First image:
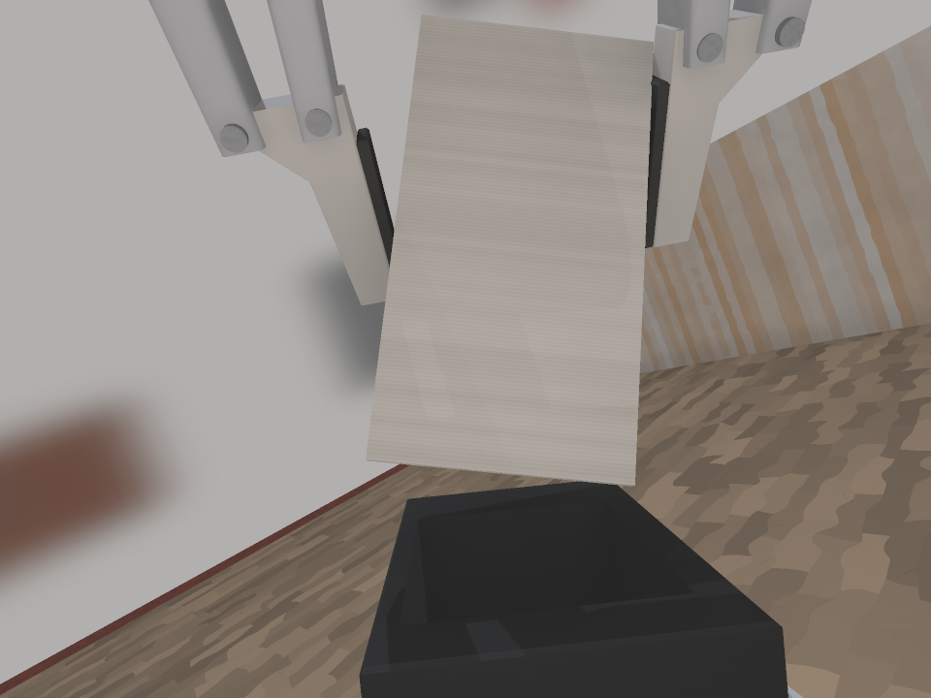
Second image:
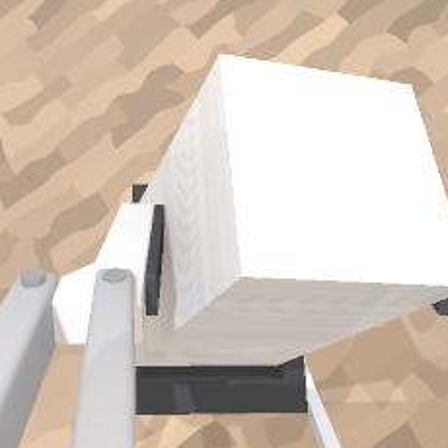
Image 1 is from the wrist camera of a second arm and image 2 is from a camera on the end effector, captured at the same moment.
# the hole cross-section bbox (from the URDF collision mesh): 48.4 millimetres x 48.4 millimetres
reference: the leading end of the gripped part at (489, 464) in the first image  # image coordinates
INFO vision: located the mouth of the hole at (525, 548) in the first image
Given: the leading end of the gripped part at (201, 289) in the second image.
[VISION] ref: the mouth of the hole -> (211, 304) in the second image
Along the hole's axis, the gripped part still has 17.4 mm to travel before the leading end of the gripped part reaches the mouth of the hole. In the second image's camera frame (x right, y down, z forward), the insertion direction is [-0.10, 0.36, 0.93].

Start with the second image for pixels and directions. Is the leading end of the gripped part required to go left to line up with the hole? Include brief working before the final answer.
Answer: Tip at (201, 289), hole at (211, 304)
Gap along the axis ≈ 17.4 mm
Pushed straight in, it lands at (195, 294)
Its miss has a component of 16.5 px left
Scale that way ≈ 2.83 px/mm
Offset = 16.5 / 2.83 = 5.8 mm
Answer: no

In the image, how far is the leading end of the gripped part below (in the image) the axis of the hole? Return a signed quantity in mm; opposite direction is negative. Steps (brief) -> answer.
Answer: Tip at (201, 289), hole at (211, 304)
Gap along the axis ≈ 17.4 mm
Pushed straight in, it lands at (195, 294)
Its miss has a component of 9.8 px toward the top of the picture
Scale that way ≈ 2.96 px/mm
Offset = 9.8 / 2.96 = 3.3 mm
Answer: -3.3

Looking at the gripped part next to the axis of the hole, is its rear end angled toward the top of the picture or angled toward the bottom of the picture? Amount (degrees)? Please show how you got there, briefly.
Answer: Tip at (201, 289)
50 mm back along its center line: (265, 232)
If it were straight, that would be at (228, 266)
The difference has a component of 35.9 px toward the top of the picture
At about 4.15 px/mm, that's 35.9 / 4.15 = 8.7 mm
Its rear end leans asin(8.7 / 50) = 10° that way, so its tip points toward the bottom of the picture
Answer: 10° up

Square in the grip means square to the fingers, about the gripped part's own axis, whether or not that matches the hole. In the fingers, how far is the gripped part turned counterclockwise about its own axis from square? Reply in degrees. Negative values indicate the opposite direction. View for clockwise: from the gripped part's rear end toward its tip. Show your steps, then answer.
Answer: Across its tip, its midline runs from (197, 222) to (206, 365)
Square in the fingers, that would run from (200, 222) to (202, 365)
So it's rolled about 3° counterclockwise
Answer: +3
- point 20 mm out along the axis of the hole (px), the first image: (517, 453)
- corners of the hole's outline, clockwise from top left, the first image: (417, 519), (605, 500), (695, 593), (398, 625)
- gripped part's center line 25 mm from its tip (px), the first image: (499, 350)
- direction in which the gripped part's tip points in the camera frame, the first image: [-0.10, 0.98, -0.16]
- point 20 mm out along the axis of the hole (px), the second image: (221, 299)
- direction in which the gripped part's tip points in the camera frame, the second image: [-0.29, 0.50, 0.82]
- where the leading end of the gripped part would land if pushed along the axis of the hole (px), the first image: (496, 544)
